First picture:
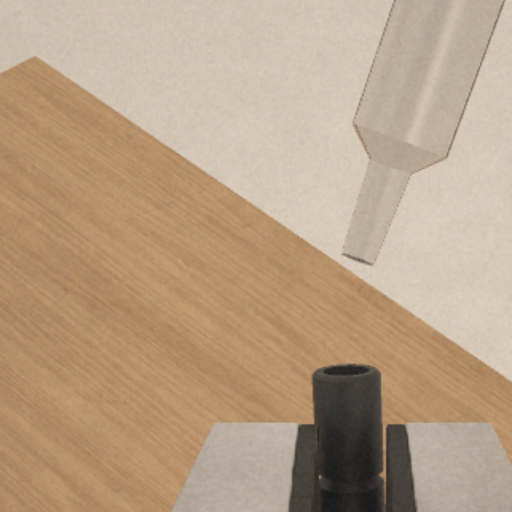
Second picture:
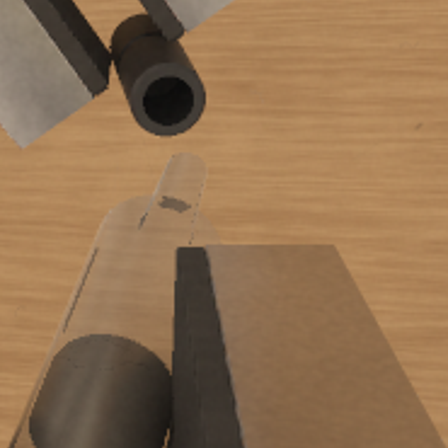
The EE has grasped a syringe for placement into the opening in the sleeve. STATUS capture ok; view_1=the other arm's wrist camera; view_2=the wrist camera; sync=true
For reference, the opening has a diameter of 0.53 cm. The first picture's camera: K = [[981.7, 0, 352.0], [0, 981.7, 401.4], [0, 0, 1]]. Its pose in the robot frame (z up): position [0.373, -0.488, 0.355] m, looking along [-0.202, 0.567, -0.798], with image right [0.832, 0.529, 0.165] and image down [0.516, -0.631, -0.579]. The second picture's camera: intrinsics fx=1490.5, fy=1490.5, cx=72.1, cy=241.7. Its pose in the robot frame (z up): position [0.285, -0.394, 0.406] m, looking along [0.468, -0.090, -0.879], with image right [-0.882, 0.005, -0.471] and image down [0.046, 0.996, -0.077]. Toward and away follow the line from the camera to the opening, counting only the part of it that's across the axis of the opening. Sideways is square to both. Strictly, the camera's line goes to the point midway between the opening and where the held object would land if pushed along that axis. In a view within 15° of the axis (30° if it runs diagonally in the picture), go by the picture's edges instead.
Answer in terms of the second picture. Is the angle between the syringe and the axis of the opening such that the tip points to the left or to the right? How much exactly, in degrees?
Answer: right, 21 deg
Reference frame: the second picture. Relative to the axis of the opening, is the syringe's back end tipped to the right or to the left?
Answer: left
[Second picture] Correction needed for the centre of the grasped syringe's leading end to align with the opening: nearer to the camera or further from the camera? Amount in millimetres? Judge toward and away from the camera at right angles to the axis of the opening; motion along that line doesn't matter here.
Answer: nearer, 3.1 mm
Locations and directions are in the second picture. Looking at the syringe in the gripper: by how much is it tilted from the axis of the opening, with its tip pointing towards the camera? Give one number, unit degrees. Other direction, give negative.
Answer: 4
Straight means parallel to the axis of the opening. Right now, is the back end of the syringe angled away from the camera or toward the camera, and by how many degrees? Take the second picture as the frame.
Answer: Away from the camera, 4 degrees
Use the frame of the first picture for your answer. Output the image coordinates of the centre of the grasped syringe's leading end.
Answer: (357, 259)
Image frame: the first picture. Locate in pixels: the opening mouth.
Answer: (346, 370)
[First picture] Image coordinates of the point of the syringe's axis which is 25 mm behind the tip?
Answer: (434, 41)
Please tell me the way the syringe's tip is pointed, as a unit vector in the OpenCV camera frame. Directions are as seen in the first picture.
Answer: [-0.33, 0.91, 0.24]
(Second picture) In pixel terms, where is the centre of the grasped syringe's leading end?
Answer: (186, 170)
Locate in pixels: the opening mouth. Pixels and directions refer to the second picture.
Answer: (168, 101)
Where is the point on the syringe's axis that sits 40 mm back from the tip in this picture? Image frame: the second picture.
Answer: (93, 440)
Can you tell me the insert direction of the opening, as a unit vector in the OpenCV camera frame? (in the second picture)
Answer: [-0.07, -0.37, 0.93]
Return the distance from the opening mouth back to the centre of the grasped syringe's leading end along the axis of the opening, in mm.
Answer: 12.3 mm
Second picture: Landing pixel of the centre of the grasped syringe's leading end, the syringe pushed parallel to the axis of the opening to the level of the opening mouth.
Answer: (169, 131)
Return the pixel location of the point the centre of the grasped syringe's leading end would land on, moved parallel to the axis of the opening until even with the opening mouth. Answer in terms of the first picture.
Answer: (361, 364)
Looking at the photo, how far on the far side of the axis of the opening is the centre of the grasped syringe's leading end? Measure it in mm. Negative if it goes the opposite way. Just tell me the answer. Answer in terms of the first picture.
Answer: 2.8
